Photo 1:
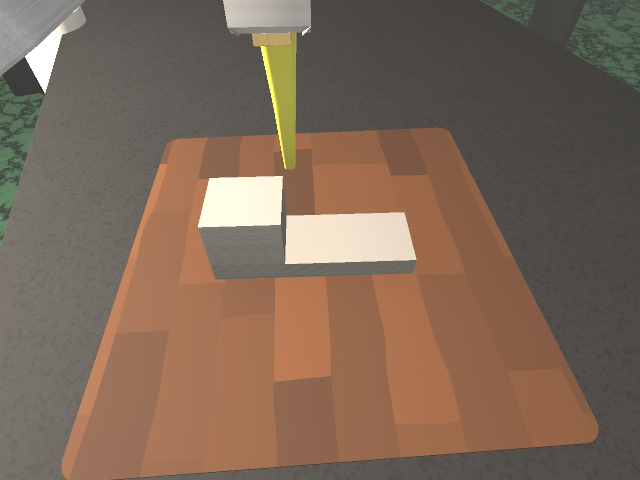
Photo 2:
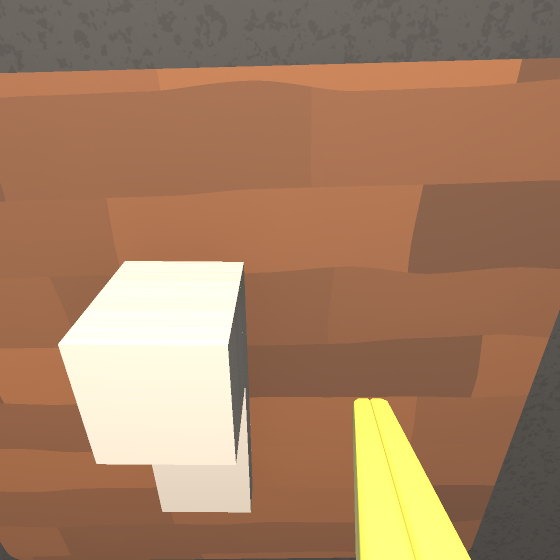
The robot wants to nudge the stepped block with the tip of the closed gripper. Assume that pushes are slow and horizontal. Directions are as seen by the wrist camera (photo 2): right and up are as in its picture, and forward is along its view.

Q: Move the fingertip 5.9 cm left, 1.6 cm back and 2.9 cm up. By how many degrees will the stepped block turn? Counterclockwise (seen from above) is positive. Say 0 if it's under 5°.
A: 20
